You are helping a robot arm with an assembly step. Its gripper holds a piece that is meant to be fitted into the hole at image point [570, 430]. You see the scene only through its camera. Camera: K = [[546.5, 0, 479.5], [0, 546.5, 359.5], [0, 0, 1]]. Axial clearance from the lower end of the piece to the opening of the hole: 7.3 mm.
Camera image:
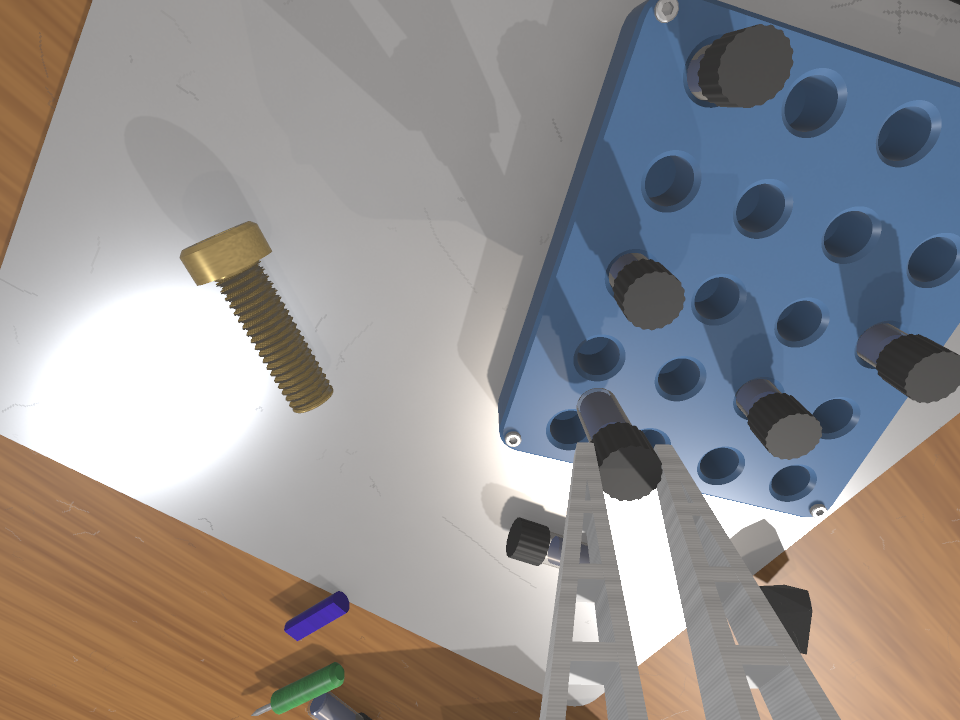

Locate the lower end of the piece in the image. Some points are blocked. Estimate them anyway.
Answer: (596, 405)
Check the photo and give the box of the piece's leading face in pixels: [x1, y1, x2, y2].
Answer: [578, 388, 614, 421]
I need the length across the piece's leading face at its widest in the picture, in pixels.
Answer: 37 px
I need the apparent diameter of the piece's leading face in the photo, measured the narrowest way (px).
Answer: 33 px
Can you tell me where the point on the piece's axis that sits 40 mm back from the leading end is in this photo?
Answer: (629, 473)
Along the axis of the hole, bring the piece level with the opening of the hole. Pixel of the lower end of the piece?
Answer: (592, 394)
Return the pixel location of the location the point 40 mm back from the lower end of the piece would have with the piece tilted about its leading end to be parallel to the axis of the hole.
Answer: (625, 484)
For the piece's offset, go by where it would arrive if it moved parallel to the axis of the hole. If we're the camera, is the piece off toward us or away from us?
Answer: toward us
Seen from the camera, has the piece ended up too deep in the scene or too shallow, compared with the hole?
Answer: Too shallow
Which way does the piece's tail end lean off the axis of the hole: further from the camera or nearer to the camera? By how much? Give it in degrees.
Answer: nearer, 4 deg
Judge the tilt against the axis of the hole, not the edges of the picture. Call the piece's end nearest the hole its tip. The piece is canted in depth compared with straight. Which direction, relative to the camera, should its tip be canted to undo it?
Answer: Toward the camera
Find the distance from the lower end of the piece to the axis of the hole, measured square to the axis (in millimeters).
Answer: 15 mm
